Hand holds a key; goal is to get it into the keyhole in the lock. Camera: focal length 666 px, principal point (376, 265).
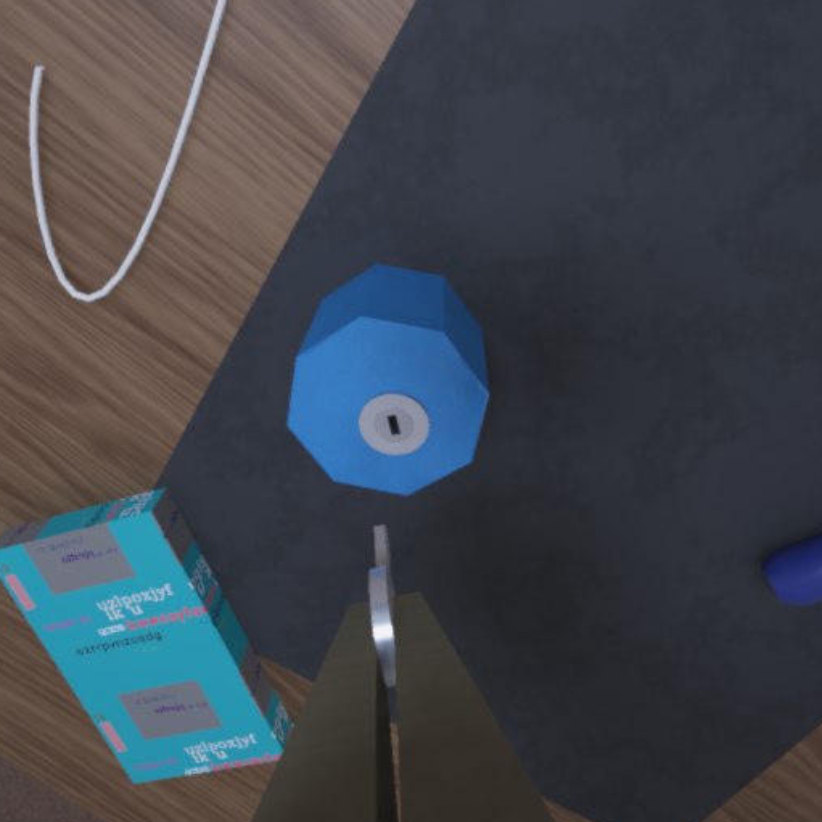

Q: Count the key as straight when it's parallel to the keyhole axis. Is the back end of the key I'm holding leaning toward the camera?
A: Yes.
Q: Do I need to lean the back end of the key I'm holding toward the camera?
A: No.
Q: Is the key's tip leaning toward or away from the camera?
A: It's leaning away from the camera.
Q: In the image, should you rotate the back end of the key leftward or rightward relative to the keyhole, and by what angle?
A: Leftward, 7°
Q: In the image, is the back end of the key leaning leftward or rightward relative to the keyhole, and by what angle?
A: Rightward, 7°
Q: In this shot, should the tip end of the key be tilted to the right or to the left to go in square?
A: It should be tilted to the right.
